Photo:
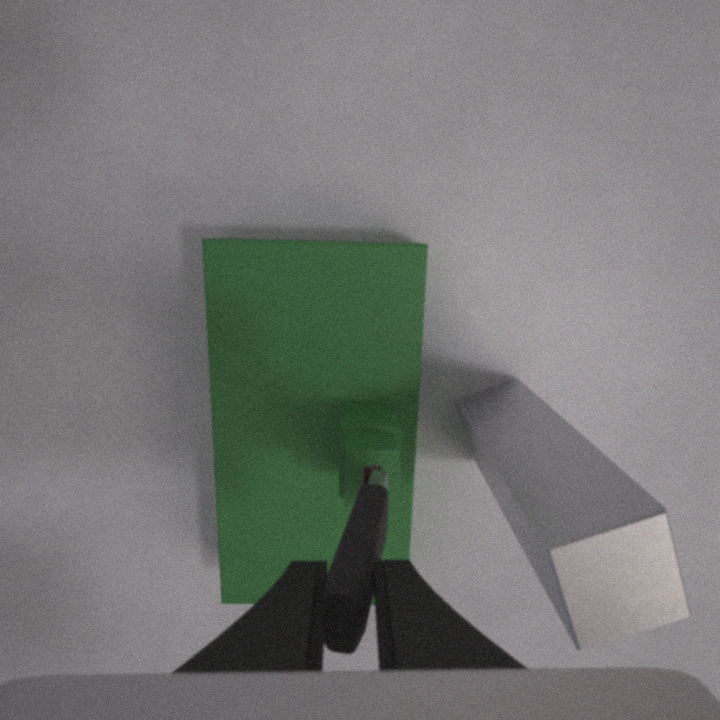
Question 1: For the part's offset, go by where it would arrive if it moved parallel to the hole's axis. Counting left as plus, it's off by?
-2.3 mm
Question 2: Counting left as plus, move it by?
2.3 mm
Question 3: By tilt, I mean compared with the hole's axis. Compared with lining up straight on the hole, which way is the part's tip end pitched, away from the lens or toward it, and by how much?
Away from the lens, 2°
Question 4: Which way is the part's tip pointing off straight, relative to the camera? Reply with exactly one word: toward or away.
away
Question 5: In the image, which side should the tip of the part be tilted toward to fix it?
Left
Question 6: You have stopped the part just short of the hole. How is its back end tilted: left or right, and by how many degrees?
Left, 11°
